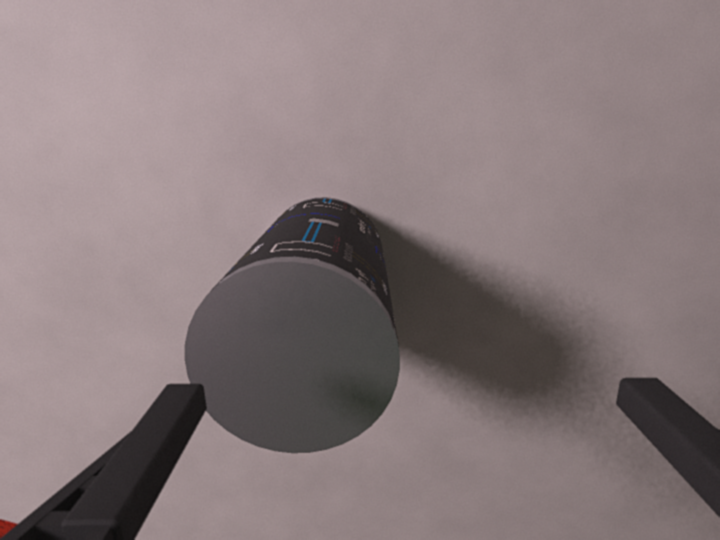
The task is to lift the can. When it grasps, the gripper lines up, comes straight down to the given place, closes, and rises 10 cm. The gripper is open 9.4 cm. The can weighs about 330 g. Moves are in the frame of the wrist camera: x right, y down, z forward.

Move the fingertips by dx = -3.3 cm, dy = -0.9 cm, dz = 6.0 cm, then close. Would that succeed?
Yes.
